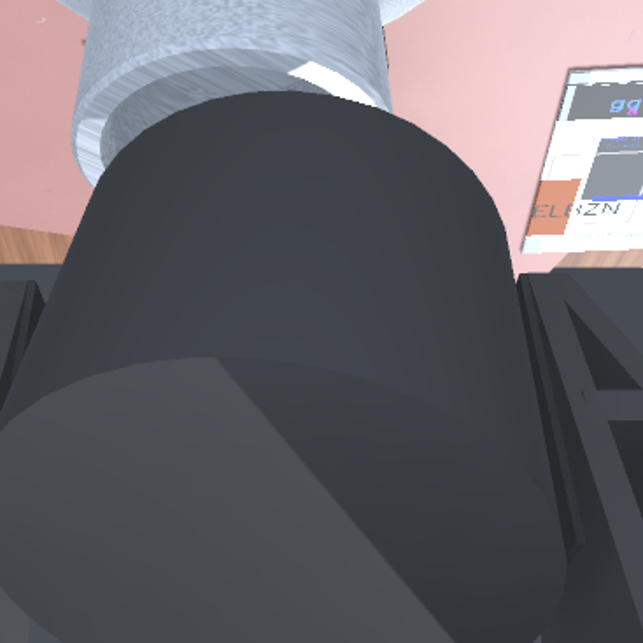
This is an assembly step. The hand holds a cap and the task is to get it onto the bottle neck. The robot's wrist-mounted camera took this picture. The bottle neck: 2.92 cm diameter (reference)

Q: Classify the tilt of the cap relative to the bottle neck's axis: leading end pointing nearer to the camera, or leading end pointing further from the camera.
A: further
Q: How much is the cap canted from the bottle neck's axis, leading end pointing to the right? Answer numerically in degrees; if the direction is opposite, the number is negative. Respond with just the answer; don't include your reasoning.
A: 6
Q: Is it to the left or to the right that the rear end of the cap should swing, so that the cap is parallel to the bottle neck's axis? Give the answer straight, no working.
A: right
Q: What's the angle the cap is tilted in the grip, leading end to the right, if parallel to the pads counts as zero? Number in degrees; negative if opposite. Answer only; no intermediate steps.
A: 6
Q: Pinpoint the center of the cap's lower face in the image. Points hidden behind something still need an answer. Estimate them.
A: (291, 269)
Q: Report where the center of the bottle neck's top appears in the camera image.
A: (233, 156)
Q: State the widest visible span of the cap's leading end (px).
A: 427 px
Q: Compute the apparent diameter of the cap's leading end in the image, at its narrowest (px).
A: 319 px
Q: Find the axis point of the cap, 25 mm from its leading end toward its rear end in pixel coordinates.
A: (259, 559)
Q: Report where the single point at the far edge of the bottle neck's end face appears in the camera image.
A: (237, 240)
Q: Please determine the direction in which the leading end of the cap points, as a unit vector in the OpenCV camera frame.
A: [0.11, -0.53, 0.84]
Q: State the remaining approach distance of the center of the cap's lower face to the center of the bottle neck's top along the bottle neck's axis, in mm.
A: 11.6 mm
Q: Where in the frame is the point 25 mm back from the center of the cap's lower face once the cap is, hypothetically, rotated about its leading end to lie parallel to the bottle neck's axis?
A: (302, 611)
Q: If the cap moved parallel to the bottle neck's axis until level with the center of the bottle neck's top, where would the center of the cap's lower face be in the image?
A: (288, 156)
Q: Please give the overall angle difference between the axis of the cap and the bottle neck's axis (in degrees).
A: 18 degrees
